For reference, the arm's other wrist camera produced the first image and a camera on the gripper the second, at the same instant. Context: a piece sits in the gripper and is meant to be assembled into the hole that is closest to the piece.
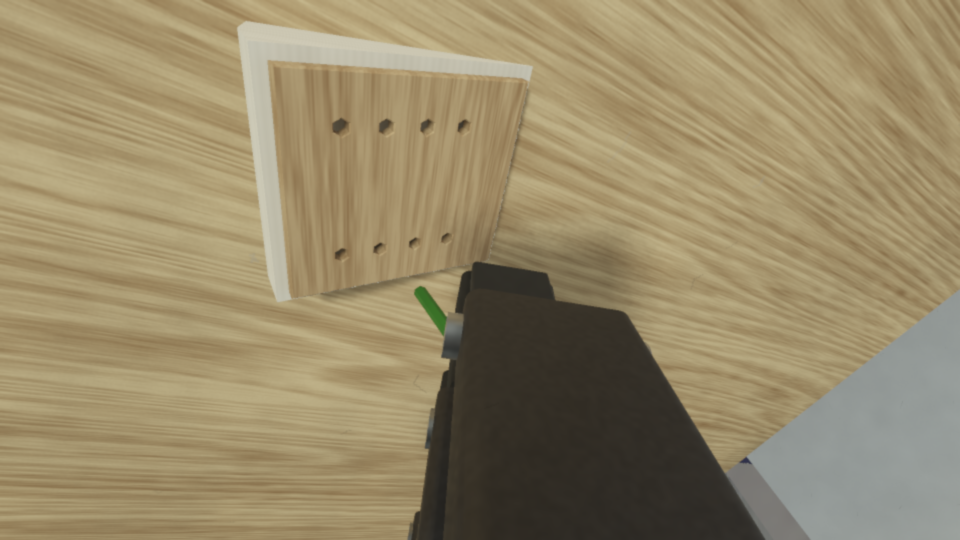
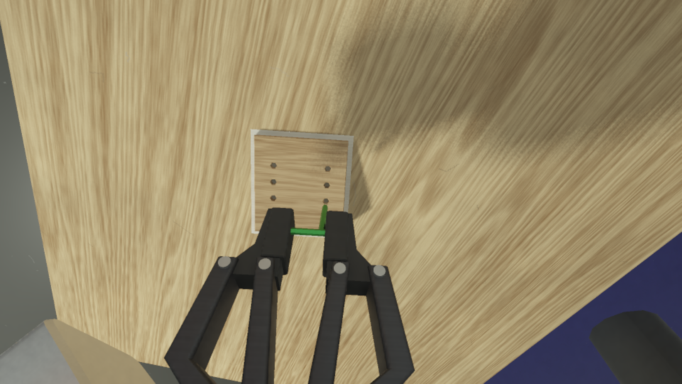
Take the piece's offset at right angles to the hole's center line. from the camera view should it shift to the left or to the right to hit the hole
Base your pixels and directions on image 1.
to the left
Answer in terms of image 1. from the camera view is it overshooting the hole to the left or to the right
to the right
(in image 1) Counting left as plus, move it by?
2.0 mm
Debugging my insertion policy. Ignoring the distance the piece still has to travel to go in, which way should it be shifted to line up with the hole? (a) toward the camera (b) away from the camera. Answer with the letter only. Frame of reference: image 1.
a
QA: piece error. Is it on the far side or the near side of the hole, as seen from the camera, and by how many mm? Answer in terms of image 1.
Far side, 1.4 mm
